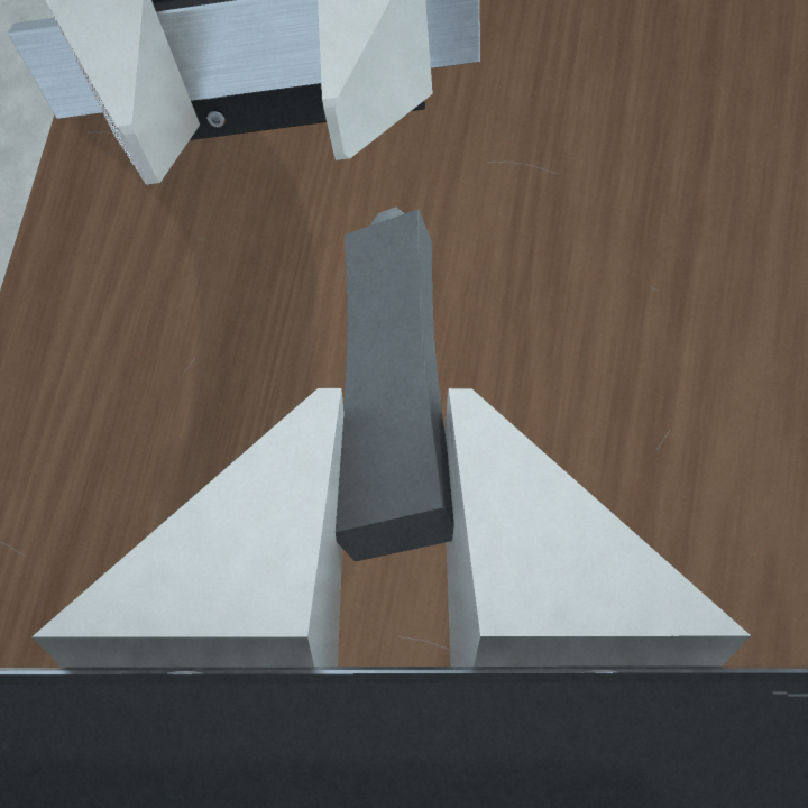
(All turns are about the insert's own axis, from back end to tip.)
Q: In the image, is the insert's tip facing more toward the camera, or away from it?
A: Away
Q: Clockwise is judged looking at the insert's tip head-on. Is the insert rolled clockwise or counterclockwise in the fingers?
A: Clockwise
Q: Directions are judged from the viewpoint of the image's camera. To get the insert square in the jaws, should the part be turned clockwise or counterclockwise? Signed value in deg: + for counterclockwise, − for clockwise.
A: -21
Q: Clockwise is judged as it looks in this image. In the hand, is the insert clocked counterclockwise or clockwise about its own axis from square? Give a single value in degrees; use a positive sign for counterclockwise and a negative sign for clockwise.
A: +21
